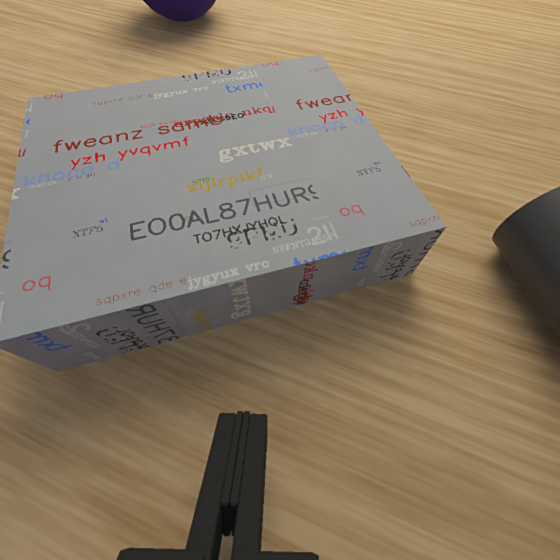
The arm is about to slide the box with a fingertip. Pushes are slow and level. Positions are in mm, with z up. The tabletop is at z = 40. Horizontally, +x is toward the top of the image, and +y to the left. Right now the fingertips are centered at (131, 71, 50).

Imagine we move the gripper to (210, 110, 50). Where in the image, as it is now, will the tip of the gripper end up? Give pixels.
(163, 220)

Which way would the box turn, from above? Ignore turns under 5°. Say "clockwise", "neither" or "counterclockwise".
clockwise
